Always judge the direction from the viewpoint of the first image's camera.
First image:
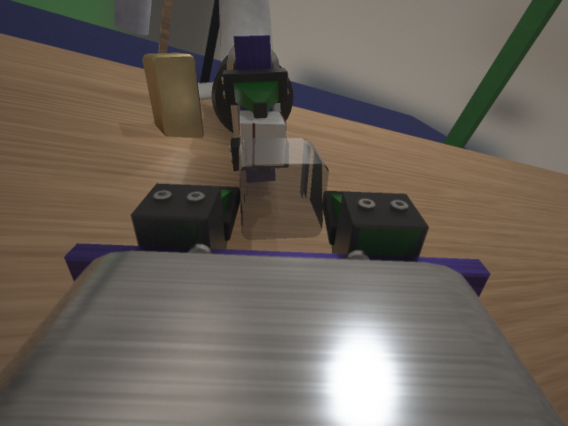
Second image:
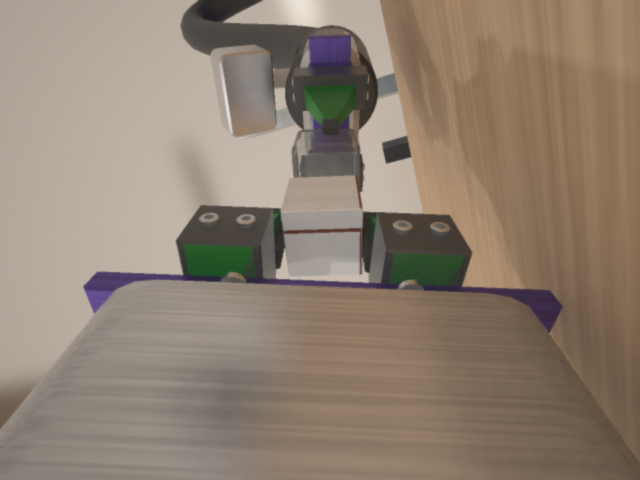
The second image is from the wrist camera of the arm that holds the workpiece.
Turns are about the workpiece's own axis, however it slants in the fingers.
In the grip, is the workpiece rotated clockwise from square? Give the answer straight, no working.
Yes
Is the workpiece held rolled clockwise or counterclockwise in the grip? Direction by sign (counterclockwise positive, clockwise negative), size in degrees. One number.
-4.8
